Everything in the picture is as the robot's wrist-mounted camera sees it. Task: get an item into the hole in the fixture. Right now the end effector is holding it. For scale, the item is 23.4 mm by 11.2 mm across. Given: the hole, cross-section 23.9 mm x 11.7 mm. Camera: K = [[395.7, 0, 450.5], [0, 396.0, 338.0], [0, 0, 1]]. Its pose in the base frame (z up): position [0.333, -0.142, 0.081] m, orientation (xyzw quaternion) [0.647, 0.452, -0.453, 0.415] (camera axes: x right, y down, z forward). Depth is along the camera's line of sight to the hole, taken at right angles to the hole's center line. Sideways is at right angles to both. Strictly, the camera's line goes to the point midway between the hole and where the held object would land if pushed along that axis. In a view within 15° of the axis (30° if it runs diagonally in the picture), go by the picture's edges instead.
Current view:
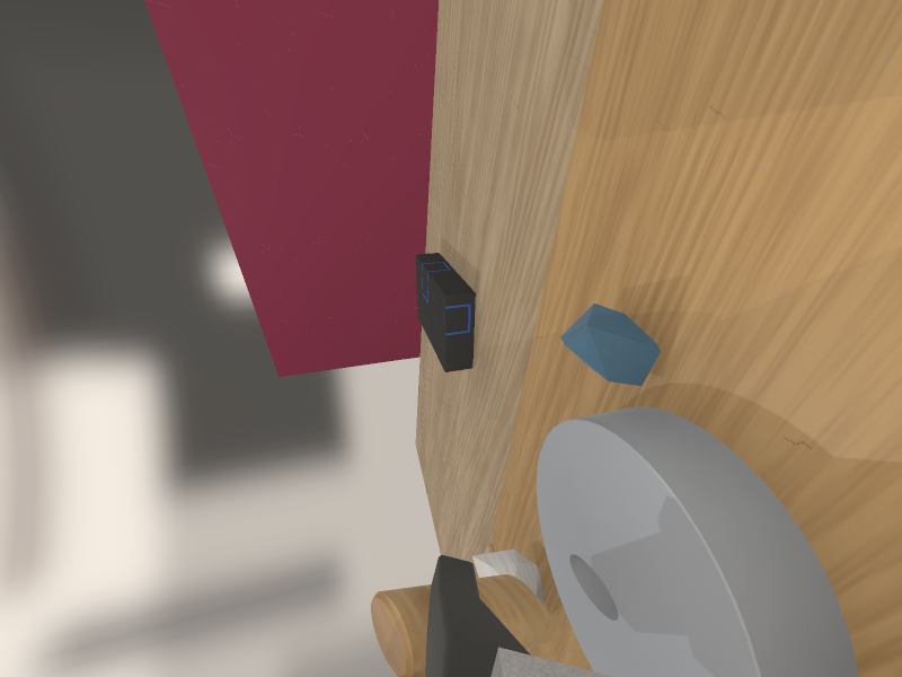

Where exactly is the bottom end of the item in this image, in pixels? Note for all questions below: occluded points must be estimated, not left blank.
(526, 605)

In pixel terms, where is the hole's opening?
(591, 584)

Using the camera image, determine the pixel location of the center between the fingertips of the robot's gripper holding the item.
(441, 617)

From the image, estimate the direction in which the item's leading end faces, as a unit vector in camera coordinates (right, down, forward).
[0.82, 0.21, 0.53]

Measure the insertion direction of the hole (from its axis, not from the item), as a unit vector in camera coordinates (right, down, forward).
[0.96, -0.13, 0.24]

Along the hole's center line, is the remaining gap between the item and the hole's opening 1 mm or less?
no

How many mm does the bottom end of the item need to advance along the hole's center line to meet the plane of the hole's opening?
20 mm

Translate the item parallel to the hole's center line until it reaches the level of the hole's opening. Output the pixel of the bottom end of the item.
(586, 586)

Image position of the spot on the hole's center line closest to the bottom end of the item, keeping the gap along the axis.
(530, 604)

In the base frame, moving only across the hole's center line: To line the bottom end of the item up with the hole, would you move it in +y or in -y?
+y

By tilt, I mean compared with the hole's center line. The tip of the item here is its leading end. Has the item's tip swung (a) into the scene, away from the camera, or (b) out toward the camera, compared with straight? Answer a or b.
a

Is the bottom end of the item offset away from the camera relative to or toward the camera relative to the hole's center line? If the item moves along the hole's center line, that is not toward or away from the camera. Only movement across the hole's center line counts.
away

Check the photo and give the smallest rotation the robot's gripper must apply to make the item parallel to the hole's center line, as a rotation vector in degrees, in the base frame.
[23, 14, 0]

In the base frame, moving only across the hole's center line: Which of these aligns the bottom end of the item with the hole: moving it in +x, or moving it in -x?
-x

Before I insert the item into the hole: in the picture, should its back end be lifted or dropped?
Dropped

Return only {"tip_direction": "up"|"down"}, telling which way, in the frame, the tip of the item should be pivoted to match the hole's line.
{"tip_direction": "up"}

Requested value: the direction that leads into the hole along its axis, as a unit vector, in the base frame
[0.00, 0.00, -1.00]

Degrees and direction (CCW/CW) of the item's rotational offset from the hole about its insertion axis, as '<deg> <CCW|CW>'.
2.0 CW

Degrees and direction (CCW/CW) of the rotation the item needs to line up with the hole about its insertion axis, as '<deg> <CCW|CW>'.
2.0 CCW
